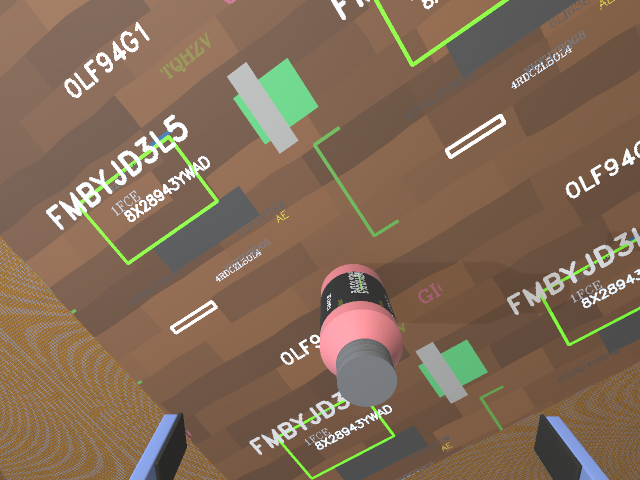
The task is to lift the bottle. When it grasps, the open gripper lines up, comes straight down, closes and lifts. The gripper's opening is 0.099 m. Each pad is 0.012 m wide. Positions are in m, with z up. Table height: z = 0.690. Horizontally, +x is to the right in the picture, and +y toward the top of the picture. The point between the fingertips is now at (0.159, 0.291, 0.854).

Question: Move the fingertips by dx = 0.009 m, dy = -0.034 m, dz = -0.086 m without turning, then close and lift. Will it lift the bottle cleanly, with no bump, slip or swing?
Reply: Yes
